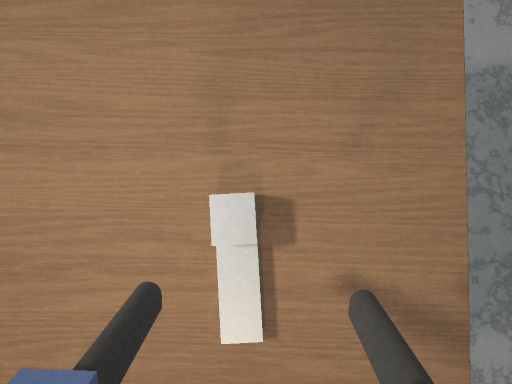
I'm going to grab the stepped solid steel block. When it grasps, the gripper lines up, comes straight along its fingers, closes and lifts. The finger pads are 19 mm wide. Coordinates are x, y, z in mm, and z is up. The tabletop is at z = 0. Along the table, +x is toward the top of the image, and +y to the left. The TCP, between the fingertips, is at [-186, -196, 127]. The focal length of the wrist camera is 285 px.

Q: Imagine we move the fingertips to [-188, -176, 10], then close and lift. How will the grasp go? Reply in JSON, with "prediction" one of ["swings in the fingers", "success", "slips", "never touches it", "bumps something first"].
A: {"prediction": "success"}

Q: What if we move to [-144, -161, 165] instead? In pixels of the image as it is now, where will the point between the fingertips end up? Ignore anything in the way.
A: [155, 220]

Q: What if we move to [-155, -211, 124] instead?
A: [285, 237]

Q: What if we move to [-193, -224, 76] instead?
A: [299, 287]
